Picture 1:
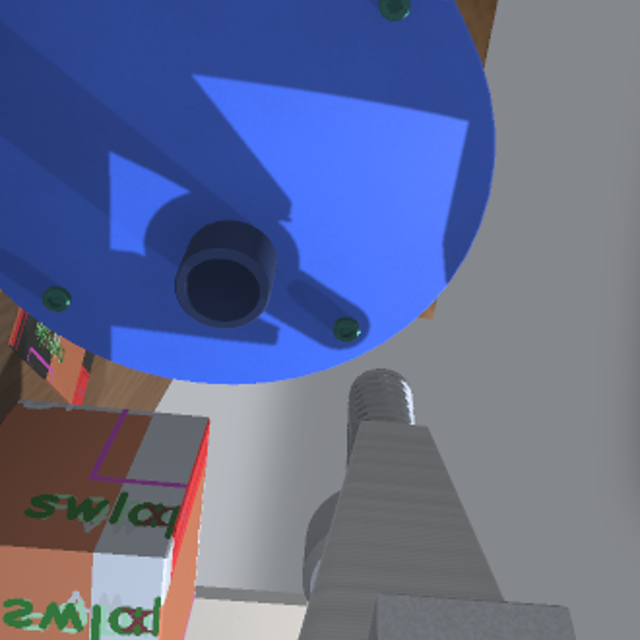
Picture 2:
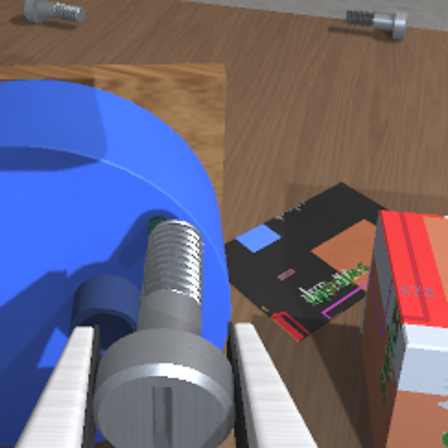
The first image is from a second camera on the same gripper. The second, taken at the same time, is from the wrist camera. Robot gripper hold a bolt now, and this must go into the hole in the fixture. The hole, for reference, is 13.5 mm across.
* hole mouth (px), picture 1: (222, 290)
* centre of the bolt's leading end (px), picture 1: (380, 393)
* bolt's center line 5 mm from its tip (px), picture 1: (380, 410)
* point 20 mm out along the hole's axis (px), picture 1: (199, 362)
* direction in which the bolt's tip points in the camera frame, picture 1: [-0.03, -0.36, 0.93]
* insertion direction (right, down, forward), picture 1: [-0.03, -0.43, 0.90]
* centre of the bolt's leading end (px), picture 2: (175, 240)
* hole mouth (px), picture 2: (105, 334)
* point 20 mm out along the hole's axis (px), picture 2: (98, 409)
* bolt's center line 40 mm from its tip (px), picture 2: (163, 407)
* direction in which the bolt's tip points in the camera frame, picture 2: [0.05, -0.43, 0.90]
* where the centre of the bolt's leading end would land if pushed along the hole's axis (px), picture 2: (175, 229)
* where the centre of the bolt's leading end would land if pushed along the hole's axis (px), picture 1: (380, 380)
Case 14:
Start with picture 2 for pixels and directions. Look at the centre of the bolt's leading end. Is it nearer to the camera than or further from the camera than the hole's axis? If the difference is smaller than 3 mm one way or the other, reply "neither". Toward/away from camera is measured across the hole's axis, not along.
nearer
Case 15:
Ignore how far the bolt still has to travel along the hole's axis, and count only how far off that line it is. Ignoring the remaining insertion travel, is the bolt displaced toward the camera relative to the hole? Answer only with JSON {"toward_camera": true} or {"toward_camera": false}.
{"toward_camera": true}
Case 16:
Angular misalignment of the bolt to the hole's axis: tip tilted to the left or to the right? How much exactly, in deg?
right, 4°
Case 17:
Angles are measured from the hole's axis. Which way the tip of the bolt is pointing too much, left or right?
It points too much to the right.
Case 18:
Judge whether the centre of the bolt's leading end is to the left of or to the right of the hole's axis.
right
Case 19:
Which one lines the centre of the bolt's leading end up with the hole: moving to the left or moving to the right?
left
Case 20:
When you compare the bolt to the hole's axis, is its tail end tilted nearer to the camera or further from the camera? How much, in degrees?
0°
